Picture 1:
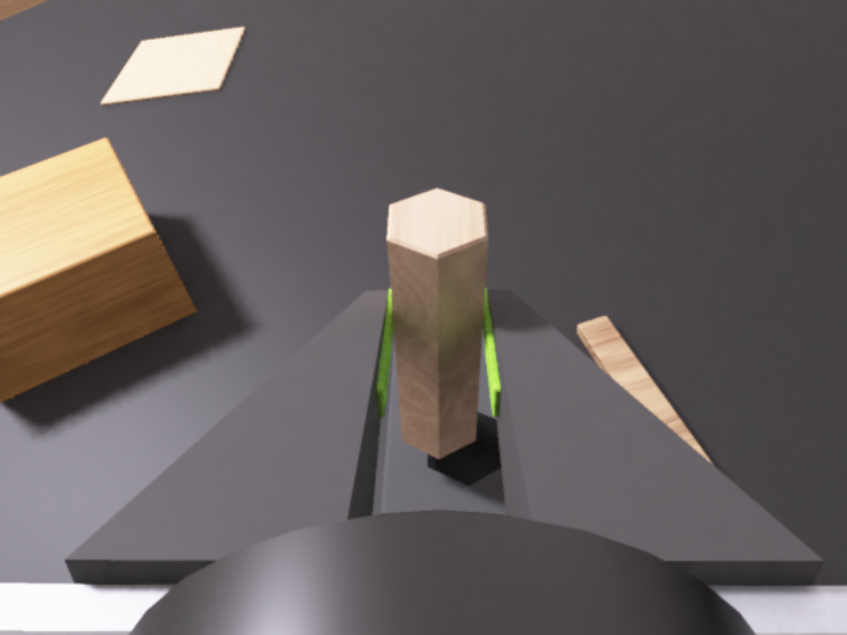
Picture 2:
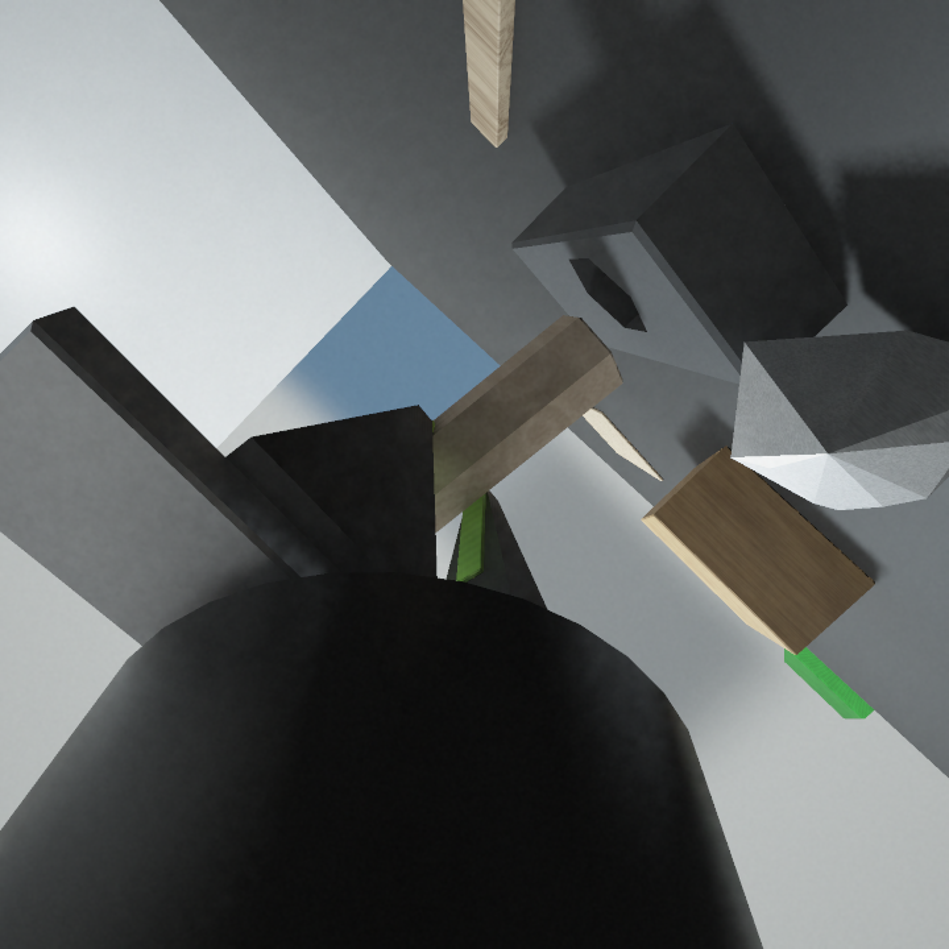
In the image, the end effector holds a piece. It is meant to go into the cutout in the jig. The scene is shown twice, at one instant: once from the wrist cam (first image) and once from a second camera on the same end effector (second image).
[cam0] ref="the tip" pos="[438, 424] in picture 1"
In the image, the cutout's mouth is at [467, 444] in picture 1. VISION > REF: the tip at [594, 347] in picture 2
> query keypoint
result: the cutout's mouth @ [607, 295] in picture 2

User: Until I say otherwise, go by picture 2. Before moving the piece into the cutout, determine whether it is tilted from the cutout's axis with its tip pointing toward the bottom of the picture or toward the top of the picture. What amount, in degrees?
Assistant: down, 6 degrees

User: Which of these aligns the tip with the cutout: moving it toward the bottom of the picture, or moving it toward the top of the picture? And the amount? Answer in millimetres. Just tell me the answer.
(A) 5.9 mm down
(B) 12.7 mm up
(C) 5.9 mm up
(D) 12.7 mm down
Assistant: C

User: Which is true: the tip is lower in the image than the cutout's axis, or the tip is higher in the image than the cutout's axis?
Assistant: lower

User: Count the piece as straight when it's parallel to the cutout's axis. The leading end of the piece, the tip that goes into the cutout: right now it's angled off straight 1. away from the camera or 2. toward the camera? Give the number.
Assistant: 1

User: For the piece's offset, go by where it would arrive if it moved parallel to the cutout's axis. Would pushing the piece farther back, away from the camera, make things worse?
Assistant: Yes
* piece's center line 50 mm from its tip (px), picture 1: [437, 267]
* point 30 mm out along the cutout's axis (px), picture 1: [456, 367]
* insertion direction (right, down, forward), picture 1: [0.13, 0.69, 0.71]
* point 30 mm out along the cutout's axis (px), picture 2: [505, 397]
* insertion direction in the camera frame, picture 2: [0.71, -0.70, -0.08]
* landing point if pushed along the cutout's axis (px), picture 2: [624, 317]
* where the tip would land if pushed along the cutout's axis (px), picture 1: [442, 445]
